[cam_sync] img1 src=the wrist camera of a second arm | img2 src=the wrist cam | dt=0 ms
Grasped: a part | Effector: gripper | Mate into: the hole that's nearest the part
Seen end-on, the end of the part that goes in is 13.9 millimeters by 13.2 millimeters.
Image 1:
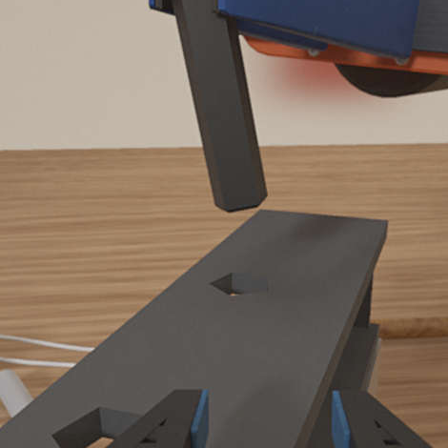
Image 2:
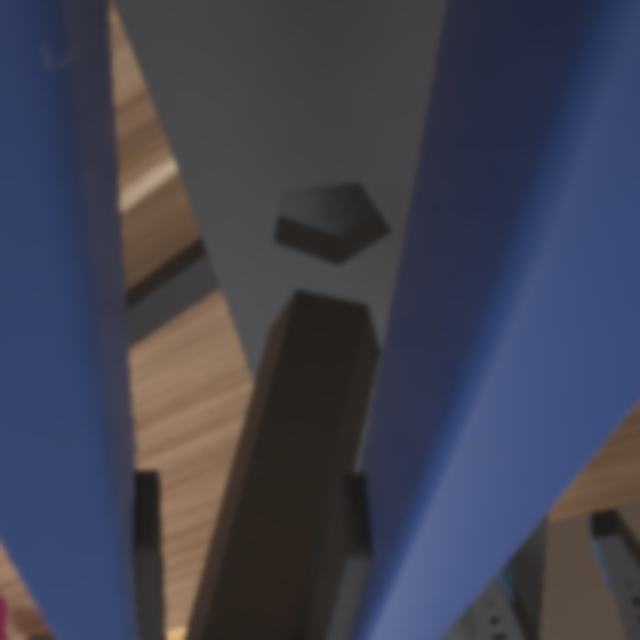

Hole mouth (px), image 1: (241, 283)
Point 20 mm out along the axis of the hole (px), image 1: (240, 210)
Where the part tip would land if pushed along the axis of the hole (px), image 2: (327, 214)
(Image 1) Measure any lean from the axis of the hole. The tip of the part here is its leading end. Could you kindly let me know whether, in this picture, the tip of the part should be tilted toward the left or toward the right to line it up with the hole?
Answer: The tip should be tilted toward the left.
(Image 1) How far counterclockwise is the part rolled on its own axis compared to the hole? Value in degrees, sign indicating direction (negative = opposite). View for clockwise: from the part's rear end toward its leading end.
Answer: -15
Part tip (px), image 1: (242, 206)
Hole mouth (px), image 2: (329, 223)
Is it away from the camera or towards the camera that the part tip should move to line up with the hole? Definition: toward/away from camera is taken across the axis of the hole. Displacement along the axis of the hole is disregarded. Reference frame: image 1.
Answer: Towards
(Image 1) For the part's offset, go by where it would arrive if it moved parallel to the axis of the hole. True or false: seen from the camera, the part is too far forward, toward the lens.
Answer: False
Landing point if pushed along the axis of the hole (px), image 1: (243, 281)
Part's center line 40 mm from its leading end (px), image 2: (258, 601)
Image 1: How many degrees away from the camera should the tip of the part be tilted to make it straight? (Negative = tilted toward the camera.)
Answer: 3°
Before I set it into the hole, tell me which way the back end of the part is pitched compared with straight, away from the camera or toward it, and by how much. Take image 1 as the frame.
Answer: Away from the camera by 3°
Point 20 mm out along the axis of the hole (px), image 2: (330, 326)
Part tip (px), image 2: (329, 321)
